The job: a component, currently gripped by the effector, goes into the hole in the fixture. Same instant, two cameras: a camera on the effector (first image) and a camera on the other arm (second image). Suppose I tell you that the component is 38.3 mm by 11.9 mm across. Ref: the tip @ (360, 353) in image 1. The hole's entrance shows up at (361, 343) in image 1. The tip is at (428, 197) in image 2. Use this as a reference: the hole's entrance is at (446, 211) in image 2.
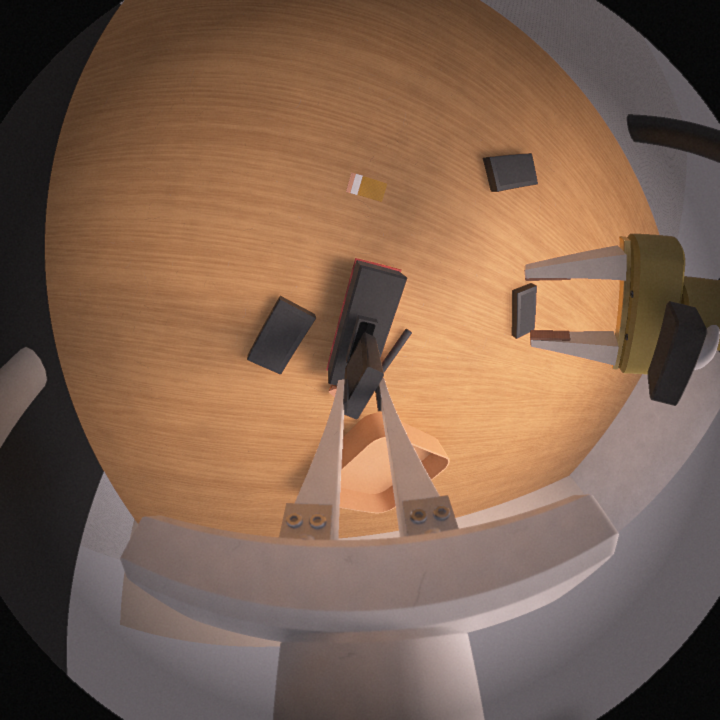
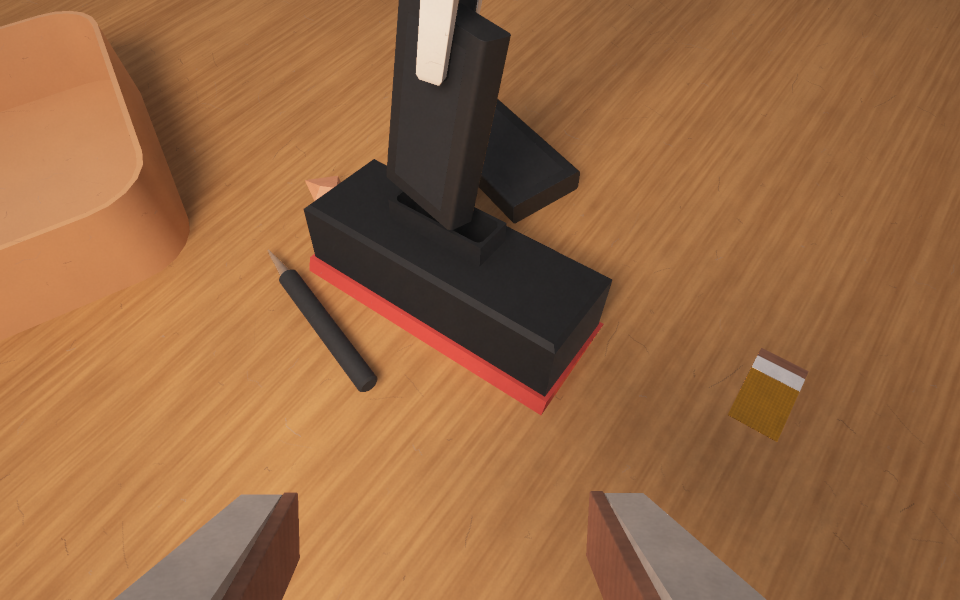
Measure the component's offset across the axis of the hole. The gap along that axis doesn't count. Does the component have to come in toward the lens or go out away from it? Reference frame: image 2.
in

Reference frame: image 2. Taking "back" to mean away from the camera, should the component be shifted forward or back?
forward

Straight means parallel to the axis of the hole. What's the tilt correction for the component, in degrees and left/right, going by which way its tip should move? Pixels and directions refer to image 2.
8.0° right

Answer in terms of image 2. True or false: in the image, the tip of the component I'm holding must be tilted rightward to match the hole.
True

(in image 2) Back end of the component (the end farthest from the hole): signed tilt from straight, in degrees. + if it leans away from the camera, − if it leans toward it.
2.6°

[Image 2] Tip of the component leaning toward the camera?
Yes

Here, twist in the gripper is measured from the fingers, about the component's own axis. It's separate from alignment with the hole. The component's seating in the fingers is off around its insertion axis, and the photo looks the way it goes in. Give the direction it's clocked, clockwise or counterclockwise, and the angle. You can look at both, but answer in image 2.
clockwise, 29.3°

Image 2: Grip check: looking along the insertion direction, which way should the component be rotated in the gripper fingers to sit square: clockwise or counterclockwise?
Counterclockwise

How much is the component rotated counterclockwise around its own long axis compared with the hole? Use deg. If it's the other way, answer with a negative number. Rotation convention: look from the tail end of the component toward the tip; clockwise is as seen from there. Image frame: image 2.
-11.7

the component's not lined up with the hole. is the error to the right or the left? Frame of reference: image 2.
to the left

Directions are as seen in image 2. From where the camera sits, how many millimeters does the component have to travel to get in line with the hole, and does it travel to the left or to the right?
7 mm, to the right
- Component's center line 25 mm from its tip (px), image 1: (360, 366)
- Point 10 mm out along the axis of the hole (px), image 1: (363, 349)
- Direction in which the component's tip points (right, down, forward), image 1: [-0.02, -0.40, 0.92]
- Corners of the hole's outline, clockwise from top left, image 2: (393, 199), (416, 180), (501, 223), (479, 244)
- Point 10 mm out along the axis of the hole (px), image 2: (446, 190)
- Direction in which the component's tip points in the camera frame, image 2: [-0.17, 0.67, 0.72]
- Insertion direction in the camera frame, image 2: [-0.04, 0.64, 0.77]
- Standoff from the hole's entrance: 3 mm
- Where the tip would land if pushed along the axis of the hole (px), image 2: (428, 202)
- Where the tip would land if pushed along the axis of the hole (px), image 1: (359, 352)
